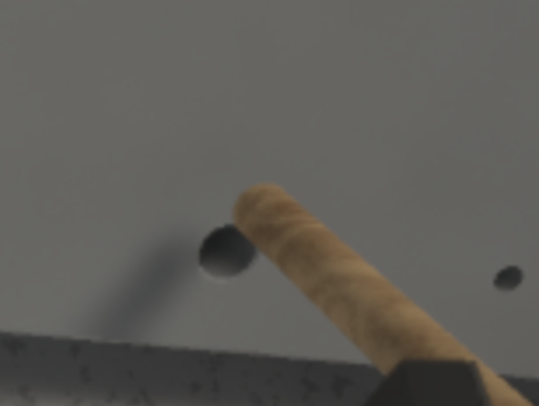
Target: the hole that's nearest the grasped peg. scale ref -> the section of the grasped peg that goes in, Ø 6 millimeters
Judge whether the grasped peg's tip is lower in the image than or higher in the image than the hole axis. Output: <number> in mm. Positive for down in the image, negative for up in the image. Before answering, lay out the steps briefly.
Leading end at (260, 209), hole at (228, 253)
Gap along the axis ≈ 8.0 mm
Pushed straight in, it lands at (232, 186)
Its miss has a component of 68.3 px up in the image
Scale that way ≈ 8.4 px/mm
Offset = 68.3 / 8.4 = 8.1 mm
Answer: -8.1
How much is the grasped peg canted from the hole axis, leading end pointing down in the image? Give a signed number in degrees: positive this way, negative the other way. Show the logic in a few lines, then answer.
Leading end at (260, 209)
30 mm back along its center line: (384, 325)
If it were straight, that would be at (390, 318)
The difference has a component of 6.7 px down in the image
At about 10.43 px/mm, that's 6.7 / 10.43 = 0.6 mm
Its back end leans asin(0.6 / 30) = 1° that way, so its leading end points up in the image
Answer: -1
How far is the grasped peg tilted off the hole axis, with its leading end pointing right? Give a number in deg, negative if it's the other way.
1
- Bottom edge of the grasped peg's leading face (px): (254, 235)
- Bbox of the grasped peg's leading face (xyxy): [232, 183, 288, 235]
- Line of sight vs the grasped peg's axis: 30 deg
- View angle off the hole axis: 31 deg
